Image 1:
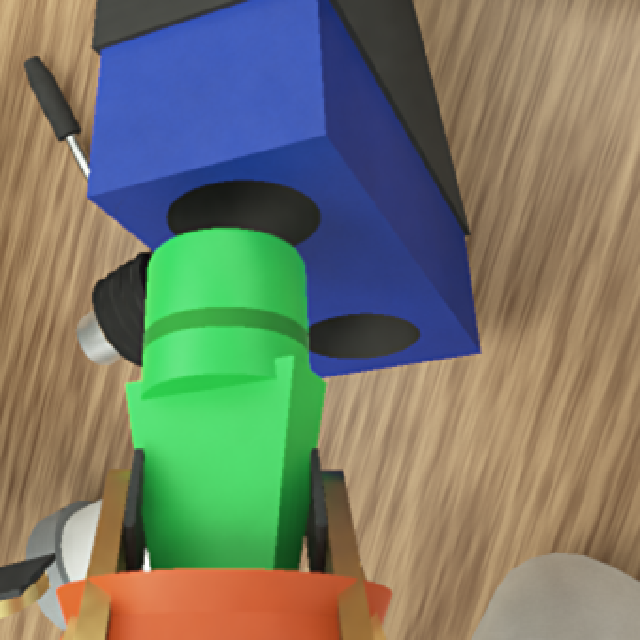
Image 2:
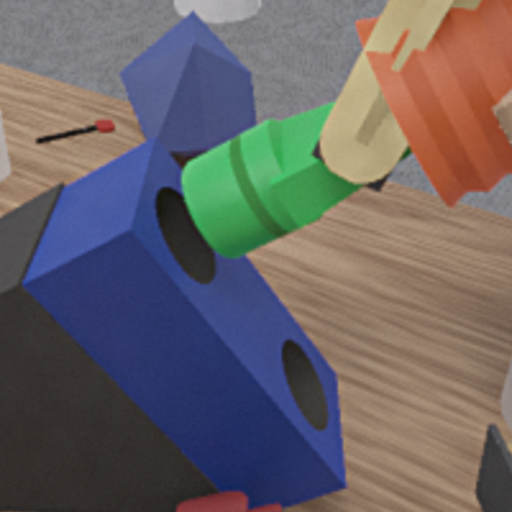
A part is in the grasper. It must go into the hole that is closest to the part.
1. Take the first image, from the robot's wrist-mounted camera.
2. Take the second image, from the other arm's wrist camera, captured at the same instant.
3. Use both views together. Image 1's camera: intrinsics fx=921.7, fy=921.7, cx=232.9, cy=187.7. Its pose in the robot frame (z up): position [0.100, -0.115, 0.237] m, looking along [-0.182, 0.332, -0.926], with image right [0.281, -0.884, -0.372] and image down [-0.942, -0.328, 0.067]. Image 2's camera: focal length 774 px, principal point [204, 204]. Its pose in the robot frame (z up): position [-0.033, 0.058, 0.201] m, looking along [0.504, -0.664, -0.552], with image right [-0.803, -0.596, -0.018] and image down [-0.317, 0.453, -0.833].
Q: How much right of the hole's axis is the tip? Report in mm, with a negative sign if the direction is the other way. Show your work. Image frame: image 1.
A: Tip at [226, 263], hole at [243, 220]
Gap along the axis ≈ 9.8 mm
Pushed straight in, it lands at [227, 212]
Its miss has a component of 16.6 px left
Scale that way ≈ 5.76 px/mm
Offset = 16.6 / 5.76 = 2.9 mm
=> -2.9

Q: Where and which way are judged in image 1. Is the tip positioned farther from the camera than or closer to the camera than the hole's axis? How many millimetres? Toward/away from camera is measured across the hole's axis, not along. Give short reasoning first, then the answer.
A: Image 1: tip at [226, 263], hole at [243, 220]
Image 2: tip at [211, 211], hole at [186, 234]
Let g be the gap along the axis, d the offset away from image 1's camera, and s the offset to the right in image 1
s ≈ -2.9 mm
In image 1 it looks 7.2 mm out along the axis: 0.87 g + 0.48 d = 7.2
In image 2 it looks -2.5 mm across the axis (down is positive): 1.0 d - 0.05 s = -2.5
Solving: g = 9.7 mm, d = -2.6 mm
=> 2.6 mm closer

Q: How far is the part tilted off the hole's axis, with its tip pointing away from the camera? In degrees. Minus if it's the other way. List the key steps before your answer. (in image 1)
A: If it were straight, the part would be seen about 64° from end-on
It's seen about 64° from end-on
Its rear end leans 64 - 64 = 0°
=> 0

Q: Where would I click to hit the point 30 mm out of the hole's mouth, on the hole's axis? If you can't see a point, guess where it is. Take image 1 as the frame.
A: [244, 386]

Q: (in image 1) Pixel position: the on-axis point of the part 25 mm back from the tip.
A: [225, 410]

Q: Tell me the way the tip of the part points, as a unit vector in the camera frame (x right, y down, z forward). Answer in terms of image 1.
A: [0.00, -0.86, 0.51]

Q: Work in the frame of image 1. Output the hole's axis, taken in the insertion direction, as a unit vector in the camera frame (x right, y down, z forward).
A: [0.00, -0.86, 0.51]

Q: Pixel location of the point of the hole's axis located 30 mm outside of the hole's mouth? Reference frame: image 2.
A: [291, 183]

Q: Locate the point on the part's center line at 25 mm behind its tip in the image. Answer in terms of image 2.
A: [301, 166]

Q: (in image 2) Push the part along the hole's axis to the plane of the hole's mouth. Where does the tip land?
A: [178, 227]

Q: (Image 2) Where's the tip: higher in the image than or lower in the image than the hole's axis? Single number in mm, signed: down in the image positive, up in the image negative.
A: -2.5

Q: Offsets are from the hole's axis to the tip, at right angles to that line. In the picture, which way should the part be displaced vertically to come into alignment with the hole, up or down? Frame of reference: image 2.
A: Down
